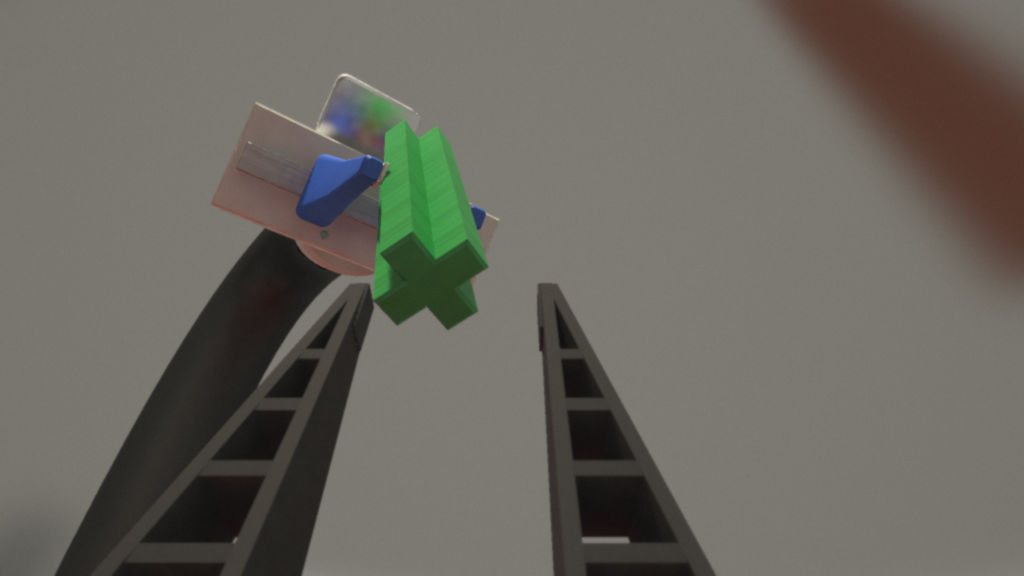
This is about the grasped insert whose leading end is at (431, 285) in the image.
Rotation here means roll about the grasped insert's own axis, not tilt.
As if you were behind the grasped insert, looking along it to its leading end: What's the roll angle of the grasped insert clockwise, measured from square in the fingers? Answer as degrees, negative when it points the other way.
-28

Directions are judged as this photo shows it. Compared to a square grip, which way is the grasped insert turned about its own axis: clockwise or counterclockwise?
Clockwise

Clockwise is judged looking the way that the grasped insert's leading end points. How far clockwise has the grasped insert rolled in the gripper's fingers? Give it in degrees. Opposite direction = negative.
-28

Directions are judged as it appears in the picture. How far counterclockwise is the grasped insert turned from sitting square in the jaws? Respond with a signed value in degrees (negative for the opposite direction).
-28
